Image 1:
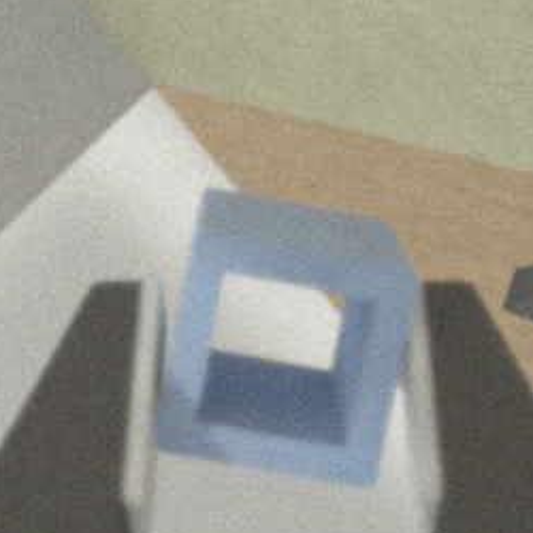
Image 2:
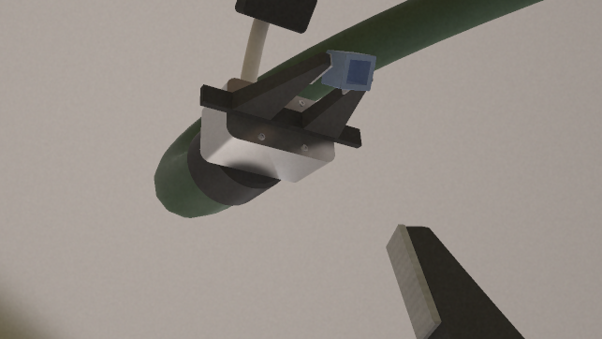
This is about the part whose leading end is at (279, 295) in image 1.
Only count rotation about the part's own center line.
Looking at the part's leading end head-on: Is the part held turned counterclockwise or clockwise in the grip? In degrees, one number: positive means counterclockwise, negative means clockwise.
11

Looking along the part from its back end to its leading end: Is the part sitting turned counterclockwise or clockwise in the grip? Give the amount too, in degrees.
Clockwise, 11 degrees

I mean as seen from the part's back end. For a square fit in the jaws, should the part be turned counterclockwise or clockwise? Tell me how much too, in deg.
Counterclockwise, 11 degrees

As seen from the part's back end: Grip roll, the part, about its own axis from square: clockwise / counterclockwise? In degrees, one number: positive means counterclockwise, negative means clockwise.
-11

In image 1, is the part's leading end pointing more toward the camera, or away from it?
Away
